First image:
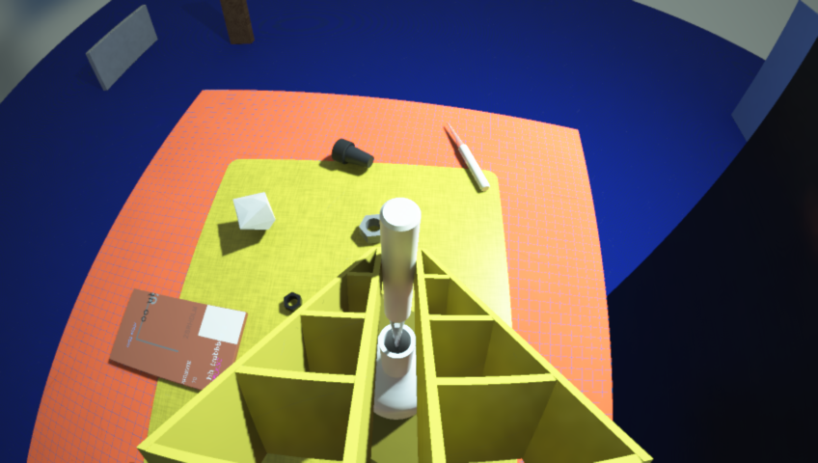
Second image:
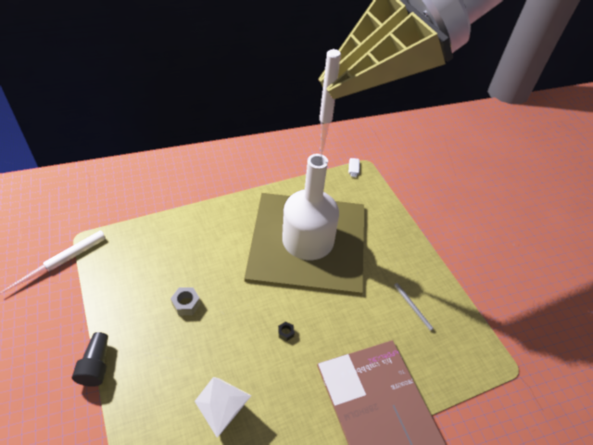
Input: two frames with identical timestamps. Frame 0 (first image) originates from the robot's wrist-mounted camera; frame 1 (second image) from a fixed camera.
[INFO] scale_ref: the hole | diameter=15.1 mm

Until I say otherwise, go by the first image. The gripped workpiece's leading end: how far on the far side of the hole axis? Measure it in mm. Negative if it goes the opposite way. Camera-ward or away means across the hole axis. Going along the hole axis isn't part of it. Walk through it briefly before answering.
The first image: lower end at x=396, y=345, hole at x=397, y=340
The second image: lower end at x=320, y=160, hole at x=317, y=160
Let g be the gap along the axis, d the offset away from the first image's camera, and s the offset to the right in the first image
s ≈ -0.2 mm
In the first image it looks -2.8 mm out along the axis: 0.3 g + 0.95 d = -2.8
In the second image it looks 1.0 mm out along the axis: 0.73 g - 0.35 d + 0.59 s = 1.0
Solving: g = 0.1 mm, d = -3.0 mm
Answer: -3.0
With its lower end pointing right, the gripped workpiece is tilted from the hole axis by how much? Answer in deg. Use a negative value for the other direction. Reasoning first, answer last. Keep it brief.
Lower end at x=396, y=345
50 mm back along its center line: x=397, y=310
If it were straight, that would be at x=397, y=311
The difference has a component of 0.2 px left
At about 2.42 px/mm, that's 0.2 / 2.42 = 0.1 mm
Its upper end leans asin(0.1 / 50) = 0° that way
Answer: 0
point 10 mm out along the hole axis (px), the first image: x=397, y=334
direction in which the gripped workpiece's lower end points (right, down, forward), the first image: [-0.05, 0.55, 0.84]
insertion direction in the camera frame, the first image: [-0.05, 0.54, 0.84]
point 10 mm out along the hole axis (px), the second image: x=318, y=153
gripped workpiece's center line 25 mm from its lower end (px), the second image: x=323, y=140
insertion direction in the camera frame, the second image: [-0.06, 0.64, 0.76]
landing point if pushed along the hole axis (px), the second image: x=320, y=160
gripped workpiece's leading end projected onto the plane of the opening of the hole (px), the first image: x=396, y=345
